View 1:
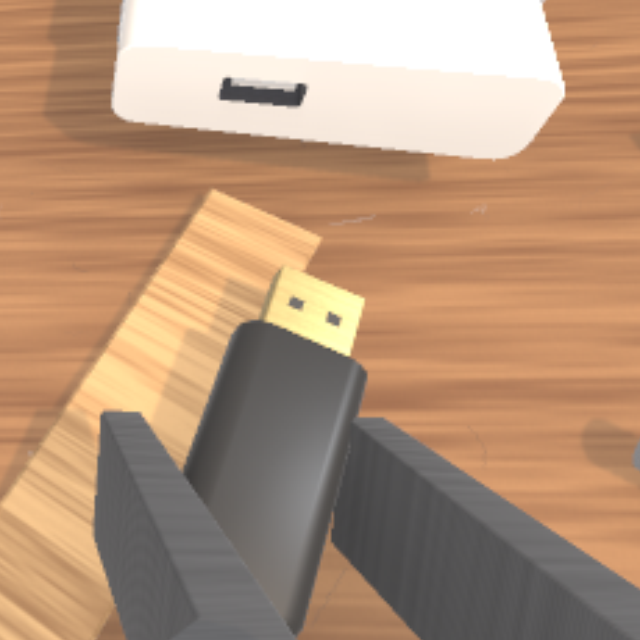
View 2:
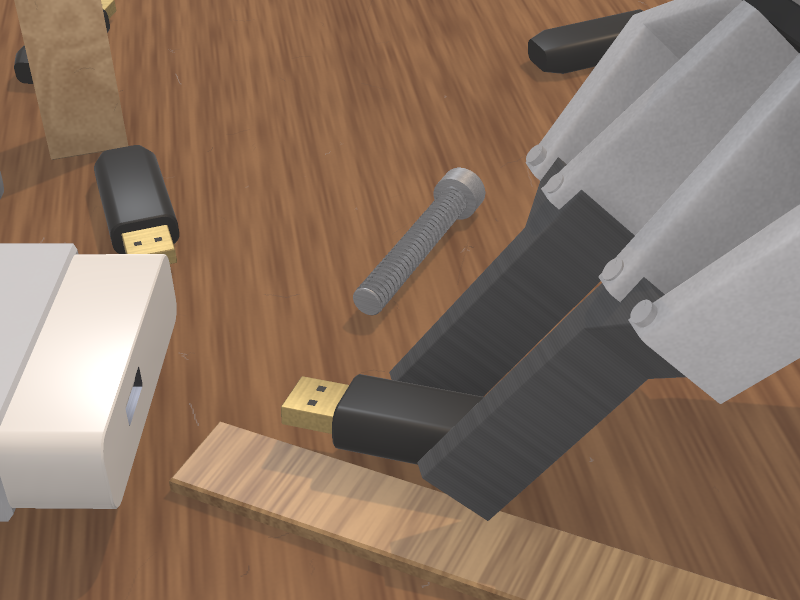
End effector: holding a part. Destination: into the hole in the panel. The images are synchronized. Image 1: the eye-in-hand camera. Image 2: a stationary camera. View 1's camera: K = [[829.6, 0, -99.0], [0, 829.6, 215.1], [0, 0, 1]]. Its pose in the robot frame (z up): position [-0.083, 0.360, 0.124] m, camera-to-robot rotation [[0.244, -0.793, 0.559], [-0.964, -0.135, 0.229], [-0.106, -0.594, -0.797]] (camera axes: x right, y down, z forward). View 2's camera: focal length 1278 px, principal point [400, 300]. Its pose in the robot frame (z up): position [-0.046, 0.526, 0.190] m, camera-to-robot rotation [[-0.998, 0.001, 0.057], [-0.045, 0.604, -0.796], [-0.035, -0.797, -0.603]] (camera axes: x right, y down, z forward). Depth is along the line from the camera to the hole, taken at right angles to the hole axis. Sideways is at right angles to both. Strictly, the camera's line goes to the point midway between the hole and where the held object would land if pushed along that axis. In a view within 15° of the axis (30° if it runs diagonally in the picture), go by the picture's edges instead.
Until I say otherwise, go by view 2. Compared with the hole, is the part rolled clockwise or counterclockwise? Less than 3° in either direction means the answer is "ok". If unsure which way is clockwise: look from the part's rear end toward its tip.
Clockwise
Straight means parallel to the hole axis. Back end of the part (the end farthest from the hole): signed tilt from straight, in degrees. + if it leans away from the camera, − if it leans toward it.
-11°
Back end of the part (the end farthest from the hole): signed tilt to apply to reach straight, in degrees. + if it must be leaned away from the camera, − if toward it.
11°
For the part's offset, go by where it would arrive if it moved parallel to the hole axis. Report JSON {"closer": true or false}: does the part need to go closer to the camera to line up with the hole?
{"closer": true}
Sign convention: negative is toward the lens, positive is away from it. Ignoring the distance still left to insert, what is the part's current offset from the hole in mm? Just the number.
14.0
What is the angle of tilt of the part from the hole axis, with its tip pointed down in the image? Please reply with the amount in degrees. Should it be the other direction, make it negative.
-10
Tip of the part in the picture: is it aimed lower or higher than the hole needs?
higher
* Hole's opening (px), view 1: [262, 92]
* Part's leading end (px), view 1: [318, 287]
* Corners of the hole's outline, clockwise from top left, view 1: [223, 76], [309, 84], [300, 107], [217, 99]
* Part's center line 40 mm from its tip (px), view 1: [240, 536]
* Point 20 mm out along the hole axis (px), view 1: [262, 188]
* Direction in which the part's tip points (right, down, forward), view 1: [0.48, -0.74, 0.47]
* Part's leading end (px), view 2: [291, 399]
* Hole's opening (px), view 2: [134, 395]
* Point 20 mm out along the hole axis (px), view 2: [233, 396]
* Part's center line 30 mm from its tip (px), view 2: [429, 426]
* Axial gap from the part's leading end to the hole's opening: 29.6 mm
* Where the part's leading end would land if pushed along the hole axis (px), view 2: [151, 399]
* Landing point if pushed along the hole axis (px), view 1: [311, 139]
